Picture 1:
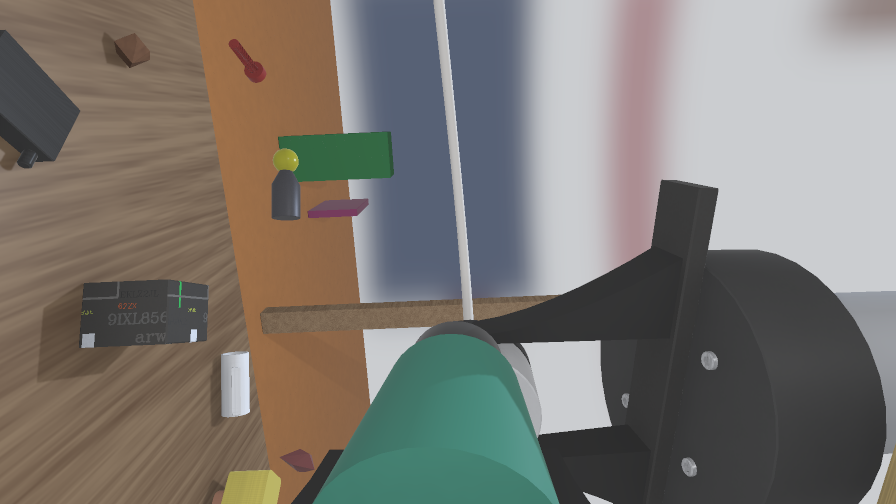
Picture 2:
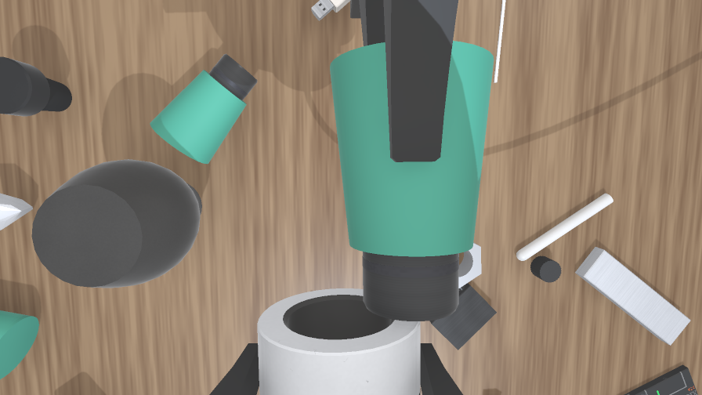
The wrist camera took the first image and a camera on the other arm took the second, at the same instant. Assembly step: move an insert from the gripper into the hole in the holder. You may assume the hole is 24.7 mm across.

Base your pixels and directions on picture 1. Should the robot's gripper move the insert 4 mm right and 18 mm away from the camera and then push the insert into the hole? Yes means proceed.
Yes. It's already straight, so go ahead.
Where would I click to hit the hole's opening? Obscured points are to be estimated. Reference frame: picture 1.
(470, 420)
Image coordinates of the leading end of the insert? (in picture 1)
(456, 361)
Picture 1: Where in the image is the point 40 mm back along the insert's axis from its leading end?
(445, 472)
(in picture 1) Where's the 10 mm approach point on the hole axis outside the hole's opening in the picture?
(471, 444)
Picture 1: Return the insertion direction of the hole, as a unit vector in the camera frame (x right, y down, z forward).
[0.02, -0.26, 0.96]
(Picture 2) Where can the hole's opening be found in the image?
(339, 313)
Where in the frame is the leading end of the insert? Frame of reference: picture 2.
(410, 304)
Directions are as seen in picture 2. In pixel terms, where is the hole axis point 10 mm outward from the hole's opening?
(339, 272)
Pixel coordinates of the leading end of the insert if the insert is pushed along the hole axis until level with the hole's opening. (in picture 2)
(410, 305)
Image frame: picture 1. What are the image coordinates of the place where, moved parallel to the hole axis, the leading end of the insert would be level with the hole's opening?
(456, 360)
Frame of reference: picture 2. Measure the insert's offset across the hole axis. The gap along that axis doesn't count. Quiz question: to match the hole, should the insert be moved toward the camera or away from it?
Toward it
